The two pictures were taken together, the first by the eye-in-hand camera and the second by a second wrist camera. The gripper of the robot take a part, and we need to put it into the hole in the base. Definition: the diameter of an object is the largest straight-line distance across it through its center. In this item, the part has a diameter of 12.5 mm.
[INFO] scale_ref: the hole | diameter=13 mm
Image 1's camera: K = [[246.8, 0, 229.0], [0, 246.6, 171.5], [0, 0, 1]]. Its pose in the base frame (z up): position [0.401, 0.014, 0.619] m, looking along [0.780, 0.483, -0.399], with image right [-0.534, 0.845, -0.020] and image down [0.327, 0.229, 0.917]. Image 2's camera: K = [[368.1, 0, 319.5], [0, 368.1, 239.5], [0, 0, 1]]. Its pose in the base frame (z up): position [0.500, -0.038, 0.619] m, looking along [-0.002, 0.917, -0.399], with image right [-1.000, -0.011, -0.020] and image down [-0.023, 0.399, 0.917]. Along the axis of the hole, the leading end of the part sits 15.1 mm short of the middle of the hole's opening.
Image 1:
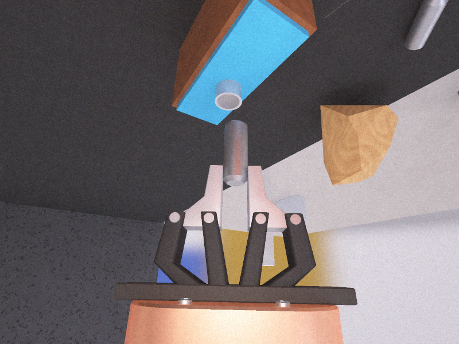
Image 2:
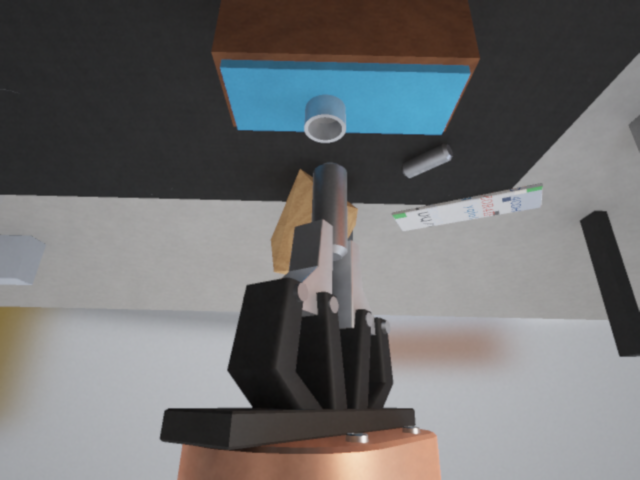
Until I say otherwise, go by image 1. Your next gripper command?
Shift the part 4.6 mm to the left. Then push it straight in.
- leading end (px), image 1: [236, 124]
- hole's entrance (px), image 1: [228, 101]
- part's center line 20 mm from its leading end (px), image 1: [235, 156]
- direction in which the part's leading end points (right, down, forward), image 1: [0.03, -0.92, 0.40]
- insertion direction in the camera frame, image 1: [0.02, -0.92, 0.40]
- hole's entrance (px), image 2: [325, 129]
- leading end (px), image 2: [330, 169]
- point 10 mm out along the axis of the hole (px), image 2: [324, 150]
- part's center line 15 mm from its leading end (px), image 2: [329, 204]
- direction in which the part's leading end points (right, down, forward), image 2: [0.02, -0.91, 0.40]
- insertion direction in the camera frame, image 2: [0.02, -0.92, 0.40]
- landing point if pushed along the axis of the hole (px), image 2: [330, 136]
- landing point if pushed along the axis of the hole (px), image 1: [236, 102]
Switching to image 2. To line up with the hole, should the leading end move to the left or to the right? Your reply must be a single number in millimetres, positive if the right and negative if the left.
-2.1
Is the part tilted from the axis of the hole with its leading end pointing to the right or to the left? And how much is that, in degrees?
0.2 deg right
